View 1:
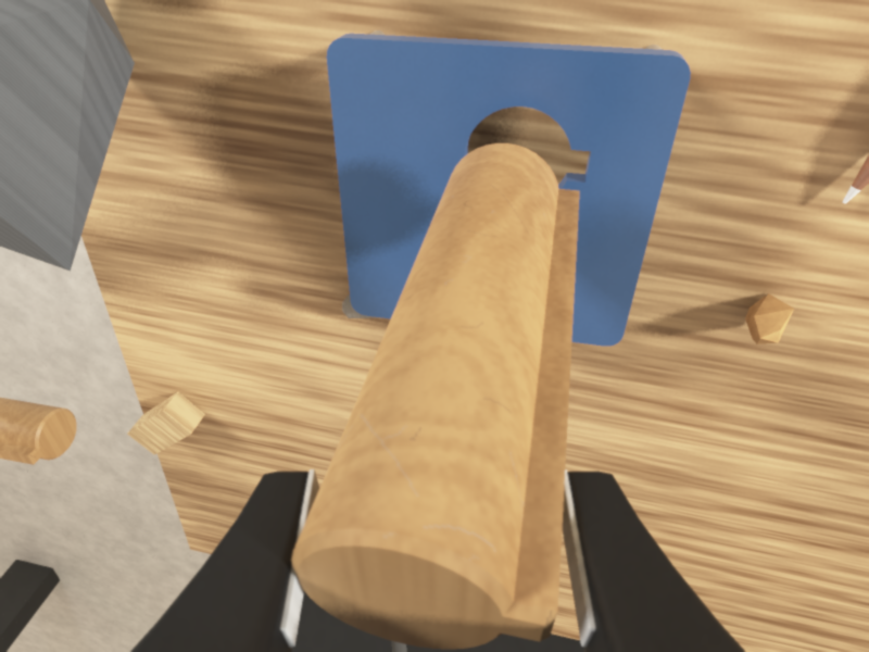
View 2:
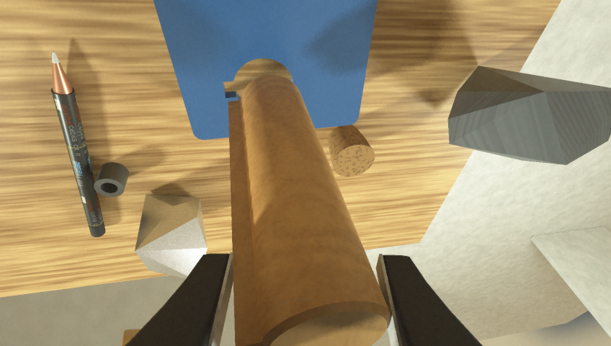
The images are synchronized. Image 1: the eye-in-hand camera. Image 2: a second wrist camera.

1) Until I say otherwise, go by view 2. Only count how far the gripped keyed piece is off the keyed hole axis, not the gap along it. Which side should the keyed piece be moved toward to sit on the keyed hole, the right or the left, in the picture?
left
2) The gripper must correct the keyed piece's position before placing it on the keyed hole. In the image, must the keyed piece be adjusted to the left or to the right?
To the left
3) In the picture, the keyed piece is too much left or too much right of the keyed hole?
Too much right
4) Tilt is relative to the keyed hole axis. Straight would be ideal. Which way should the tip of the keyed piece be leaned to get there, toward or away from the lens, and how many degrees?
Toward the lens, 4°
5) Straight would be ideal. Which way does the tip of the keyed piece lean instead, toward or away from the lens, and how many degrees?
Away from the lens, 4°
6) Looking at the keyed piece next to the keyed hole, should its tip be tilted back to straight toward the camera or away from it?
Its tip should be tilted back toward the camera.
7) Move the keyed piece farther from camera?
Yes
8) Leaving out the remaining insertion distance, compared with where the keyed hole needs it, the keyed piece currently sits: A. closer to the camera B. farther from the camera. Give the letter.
A
